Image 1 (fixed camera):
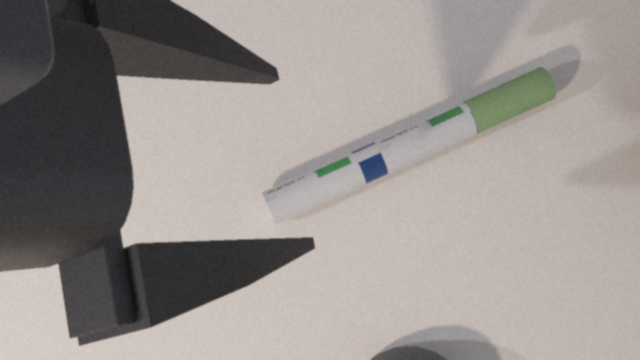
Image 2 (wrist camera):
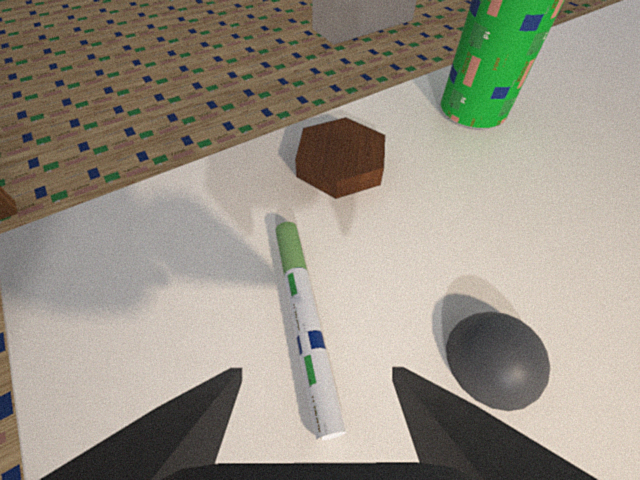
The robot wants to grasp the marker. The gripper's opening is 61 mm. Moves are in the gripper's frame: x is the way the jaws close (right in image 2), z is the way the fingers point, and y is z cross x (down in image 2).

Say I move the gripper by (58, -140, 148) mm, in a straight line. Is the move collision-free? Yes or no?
Yes
